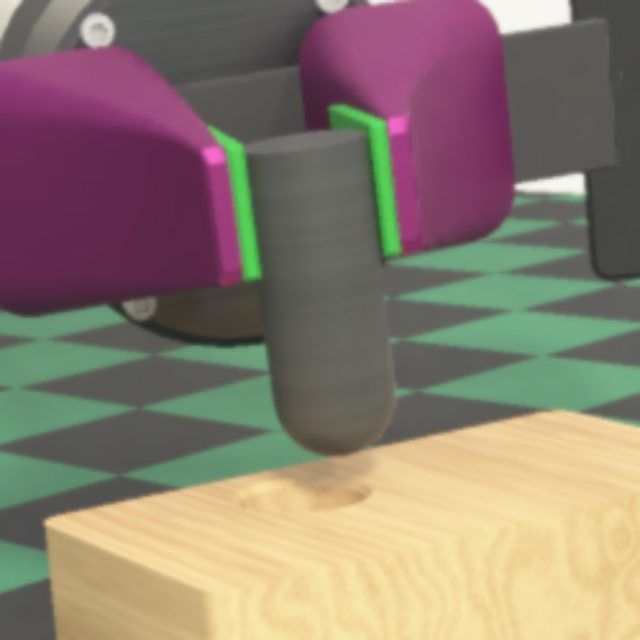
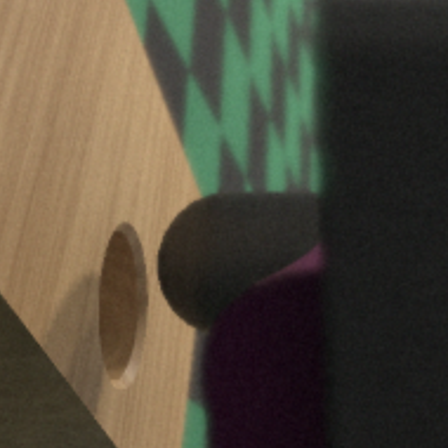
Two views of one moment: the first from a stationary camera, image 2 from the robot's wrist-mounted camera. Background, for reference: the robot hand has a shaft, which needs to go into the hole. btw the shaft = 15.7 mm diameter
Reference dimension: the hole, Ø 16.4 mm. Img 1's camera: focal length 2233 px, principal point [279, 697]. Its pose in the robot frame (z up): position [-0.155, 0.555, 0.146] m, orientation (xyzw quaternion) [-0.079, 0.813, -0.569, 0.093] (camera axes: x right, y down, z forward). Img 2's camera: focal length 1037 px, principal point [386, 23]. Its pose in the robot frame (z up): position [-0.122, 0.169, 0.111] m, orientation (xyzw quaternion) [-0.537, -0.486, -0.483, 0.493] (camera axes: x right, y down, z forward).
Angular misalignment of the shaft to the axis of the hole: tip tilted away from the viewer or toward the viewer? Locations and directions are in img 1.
Away
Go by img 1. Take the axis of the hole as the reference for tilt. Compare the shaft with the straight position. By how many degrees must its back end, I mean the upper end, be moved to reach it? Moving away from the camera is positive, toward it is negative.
+2°
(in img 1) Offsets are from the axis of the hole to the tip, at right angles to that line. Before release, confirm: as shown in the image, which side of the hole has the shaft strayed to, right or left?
Right
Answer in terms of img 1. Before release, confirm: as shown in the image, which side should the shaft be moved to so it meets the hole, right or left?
Left
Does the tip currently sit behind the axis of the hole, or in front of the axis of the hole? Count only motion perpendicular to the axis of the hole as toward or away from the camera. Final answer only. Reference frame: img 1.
Behind
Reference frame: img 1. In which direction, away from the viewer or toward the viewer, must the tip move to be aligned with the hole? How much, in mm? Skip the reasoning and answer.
1 mm toward
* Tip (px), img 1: [341, 453]
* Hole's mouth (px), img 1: [301, 494]
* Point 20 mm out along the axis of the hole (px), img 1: [292, 340]
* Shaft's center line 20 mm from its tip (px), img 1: [322, 299]
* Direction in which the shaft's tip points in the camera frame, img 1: [0.13, 0.92, 0.36]
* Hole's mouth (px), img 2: [125, 304]
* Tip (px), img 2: [159, 262]
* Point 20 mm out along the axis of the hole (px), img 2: [301, 295]
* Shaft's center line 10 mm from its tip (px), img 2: [250, 262]
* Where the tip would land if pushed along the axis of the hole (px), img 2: [116, 264]
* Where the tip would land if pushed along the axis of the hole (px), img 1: [343, 490]
